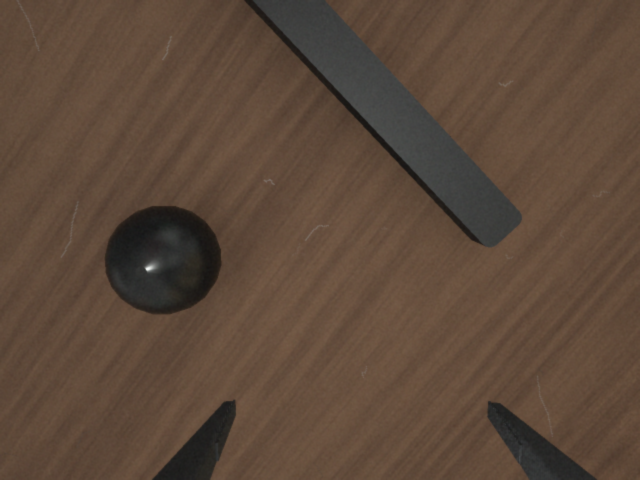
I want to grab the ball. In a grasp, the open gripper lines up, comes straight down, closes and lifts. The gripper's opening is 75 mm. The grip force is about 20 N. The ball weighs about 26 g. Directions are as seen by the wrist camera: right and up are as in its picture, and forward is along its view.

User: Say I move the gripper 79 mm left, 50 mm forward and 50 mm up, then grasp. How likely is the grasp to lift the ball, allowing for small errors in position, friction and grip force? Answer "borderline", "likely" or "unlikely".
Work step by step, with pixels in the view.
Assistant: Open fingertips: (73, 241) and (251, 241)
Their height above the table: 13 mm
Way in: clear.
The fingers overlap it by 30 mm from their tips.
Width at the pads: 42 mm
Once gripped, the pads press on it about 20° from head-on.
Weight: about 26 g
Center of mass: (165, 259), 6 mm horizontally from the middle of where it's gripped
The pads can hold that.
Answer: likely

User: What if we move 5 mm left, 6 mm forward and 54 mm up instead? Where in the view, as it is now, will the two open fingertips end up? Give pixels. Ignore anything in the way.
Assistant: (223, 228) and (463, 228)

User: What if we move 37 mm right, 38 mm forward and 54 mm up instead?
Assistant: (349, 229) and (542, 228)
